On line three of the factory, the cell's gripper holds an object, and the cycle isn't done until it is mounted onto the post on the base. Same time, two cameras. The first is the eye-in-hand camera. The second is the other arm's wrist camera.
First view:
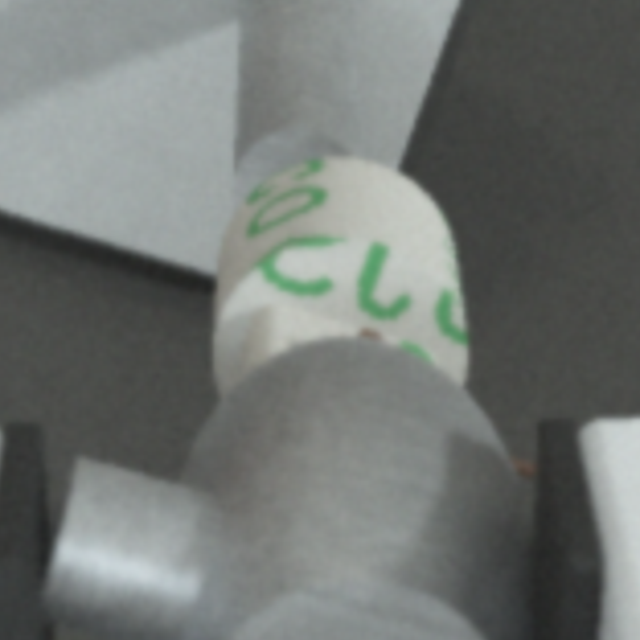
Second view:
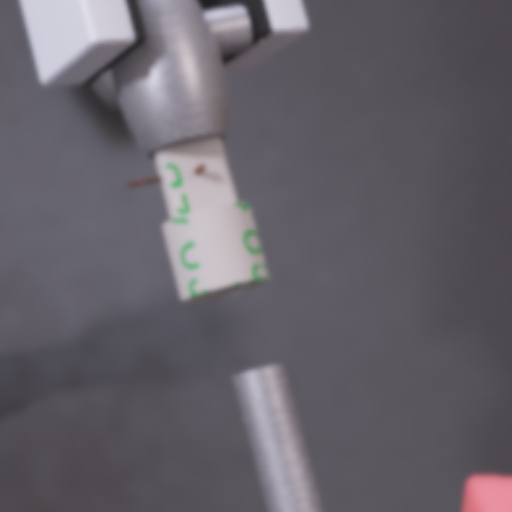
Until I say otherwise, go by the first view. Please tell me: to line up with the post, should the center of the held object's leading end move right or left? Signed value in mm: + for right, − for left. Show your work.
Leading end at (336, 269), post at (297, 191)
Gap along the axis ≈ 15.9 mm
Pushed straight on, it lands at (332, 189)
Its miss has a component of 35.5 px right
Scale that way ≈ 12.97 px/mm
Offset = 35.5 / 12.97 = 2.7 mm
So: -2.7
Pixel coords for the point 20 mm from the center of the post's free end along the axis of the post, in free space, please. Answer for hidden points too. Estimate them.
(298, 294)
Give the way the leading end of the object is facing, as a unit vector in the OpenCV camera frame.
[0.02, -0.52, 0.85]
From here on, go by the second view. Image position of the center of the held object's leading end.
(225, 291)
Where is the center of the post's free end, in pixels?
(258, 370)
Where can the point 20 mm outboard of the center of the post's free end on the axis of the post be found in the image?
(231, 269)
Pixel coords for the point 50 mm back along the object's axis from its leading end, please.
(160, 46)
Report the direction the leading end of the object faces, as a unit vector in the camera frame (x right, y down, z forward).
[0.24, 0.96, -0.14]
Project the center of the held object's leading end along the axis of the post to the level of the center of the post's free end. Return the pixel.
(247, 372)
